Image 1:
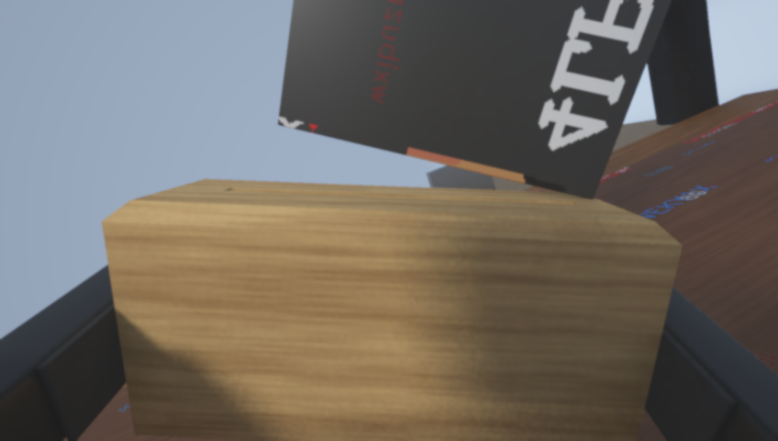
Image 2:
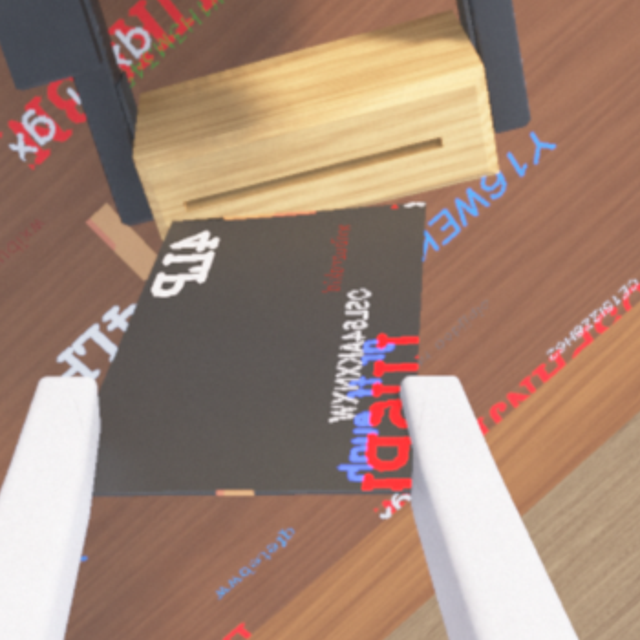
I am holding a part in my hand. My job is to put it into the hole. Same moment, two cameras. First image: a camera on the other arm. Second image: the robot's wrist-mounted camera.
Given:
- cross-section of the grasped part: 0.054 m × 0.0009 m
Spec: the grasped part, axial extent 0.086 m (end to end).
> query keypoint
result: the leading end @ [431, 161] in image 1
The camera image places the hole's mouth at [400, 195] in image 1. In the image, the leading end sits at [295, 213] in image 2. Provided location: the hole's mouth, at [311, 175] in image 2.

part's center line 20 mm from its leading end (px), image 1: [463, 33]

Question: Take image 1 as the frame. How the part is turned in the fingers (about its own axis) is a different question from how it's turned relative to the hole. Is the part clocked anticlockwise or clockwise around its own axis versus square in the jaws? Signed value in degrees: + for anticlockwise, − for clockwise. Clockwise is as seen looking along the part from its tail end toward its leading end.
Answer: 10

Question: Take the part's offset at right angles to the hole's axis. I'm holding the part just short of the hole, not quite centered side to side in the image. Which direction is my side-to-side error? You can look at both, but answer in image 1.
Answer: Rightward.
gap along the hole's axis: 0.0051 m
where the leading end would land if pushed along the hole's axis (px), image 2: [293, 201]
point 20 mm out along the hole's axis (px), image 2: [319, 222]

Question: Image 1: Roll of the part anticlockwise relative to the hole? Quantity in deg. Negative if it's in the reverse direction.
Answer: -5
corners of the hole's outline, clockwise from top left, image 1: [223, 190], [230, 187], [574, 201], [581, 204]

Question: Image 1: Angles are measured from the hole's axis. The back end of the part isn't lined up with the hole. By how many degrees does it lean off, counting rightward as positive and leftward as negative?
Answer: +11°

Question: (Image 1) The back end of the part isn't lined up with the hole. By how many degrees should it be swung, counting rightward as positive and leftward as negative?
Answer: -11°
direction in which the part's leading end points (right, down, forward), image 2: [0.19, -0.55, 0.81]
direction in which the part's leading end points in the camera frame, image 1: [-0.21, 0.93, 0.30]

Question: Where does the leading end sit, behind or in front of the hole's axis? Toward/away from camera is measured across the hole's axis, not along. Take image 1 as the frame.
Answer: behind

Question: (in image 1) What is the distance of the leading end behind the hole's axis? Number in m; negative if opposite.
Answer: 0.0053
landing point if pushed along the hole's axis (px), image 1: [429, 191]
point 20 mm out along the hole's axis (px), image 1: [406, 60]
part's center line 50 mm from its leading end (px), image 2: [261, 351]

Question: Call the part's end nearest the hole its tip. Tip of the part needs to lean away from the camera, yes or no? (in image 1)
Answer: No

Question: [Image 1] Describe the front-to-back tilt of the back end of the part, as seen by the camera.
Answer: Leaning toward the camera

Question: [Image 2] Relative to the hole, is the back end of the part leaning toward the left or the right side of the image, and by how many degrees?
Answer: Toward the left side, 11 degrees

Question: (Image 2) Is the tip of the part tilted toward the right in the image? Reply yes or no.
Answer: yes

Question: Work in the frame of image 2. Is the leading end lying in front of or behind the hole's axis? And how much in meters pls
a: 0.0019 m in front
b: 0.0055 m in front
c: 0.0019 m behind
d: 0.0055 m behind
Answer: d
